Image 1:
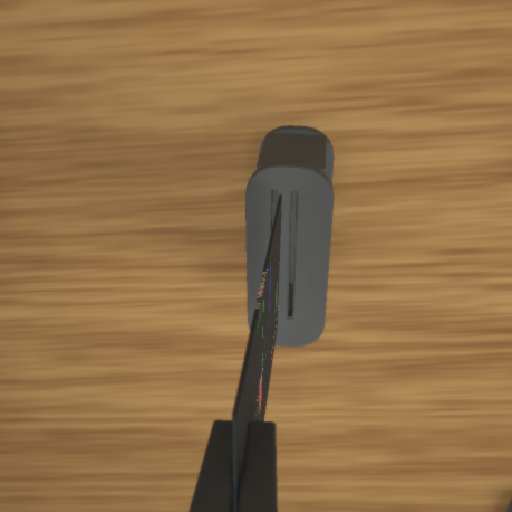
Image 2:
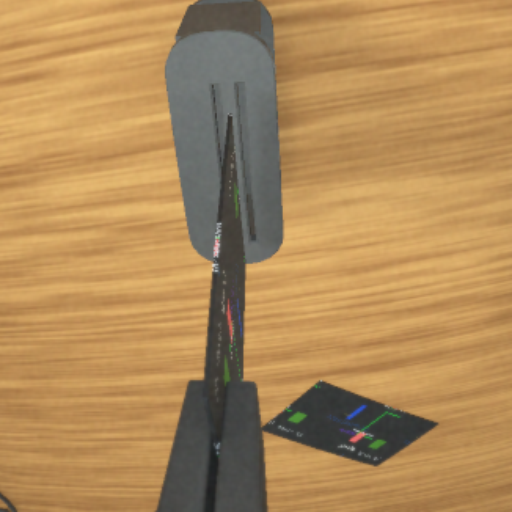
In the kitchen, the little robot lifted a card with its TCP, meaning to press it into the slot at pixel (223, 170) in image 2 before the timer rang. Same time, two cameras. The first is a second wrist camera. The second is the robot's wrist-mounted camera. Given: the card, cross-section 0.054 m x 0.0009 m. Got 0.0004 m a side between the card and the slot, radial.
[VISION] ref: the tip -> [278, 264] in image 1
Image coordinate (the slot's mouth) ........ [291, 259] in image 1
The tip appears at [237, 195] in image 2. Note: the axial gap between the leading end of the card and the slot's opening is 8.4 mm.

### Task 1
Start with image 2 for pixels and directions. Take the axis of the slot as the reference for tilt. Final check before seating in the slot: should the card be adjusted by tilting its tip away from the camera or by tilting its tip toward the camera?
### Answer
It should be adjusted by tilting its tip 3° away from the camera.
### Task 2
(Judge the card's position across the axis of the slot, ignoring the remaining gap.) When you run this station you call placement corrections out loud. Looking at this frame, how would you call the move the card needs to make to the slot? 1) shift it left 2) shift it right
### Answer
1
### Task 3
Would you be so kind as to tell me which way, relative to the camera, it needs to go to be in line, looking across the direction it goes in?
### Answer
Toward the camera
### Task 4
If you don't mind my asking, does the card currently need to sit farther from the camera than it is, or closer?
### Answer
closer
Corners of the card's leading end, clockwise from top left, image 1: [279, 197], [282, 197], [277, 324], [275, 324]
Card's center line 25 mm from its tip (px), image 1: [270, 311]
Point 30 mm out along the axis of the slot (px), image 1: [284, 316]
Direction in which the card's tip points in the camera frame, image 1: [0.03, -0.40, 0.92]
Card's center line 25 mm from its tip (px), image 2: [234, 255]
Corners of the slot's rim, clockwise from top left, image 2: [212, 87], [218, 87], [234, 241], [229, 241]
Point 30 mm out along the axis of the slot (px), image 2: [217, 233]
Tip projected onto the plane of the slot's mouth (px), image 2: [238, 179]
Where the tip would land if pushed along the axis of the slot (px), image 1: [280, 250]
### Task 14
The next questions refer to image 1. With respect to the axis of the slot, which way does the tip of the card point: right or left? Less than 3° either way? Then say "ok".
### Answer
ok
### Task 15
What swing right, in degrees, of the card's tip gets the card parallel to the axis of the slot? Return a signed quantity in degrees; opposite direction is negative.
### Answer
0
